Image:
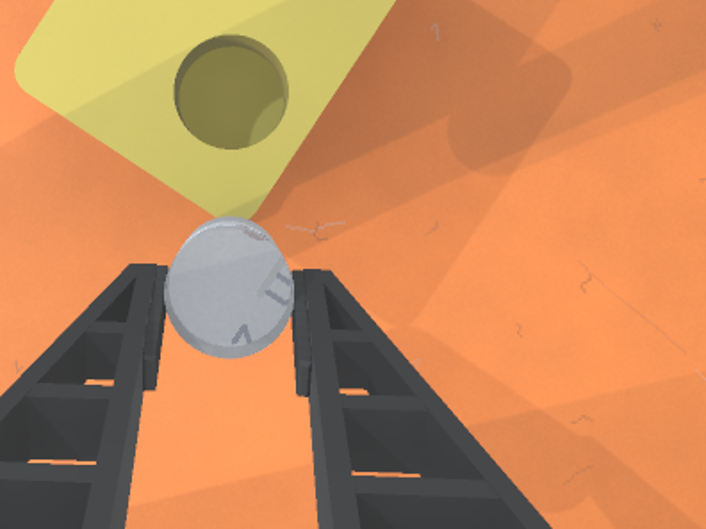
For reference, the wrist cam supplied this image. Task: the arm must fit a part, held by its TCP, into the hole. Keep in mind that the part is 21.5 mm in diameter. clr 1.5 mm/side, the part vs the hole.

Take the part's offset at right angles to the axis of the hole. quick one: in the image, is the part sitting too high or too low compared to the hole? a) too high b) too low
b

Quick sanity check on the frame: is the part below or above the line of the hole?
Below
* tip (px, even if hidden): (230, 266)
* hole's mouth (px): (231, 92)
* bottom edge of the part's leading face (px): (230, 312)
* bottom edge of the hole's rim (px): (231, 149)
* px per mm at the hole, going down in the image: 4.7
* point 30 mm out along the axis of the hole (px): (230, 79)
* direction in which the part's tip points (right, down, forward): [0.02, 0.00, 1.00]
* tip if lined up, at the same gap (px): (231, 91)
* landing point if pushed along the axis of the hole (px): (230, 265)
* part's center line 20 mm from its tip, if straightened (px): (229, 276)
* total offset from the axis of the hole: 37 mm
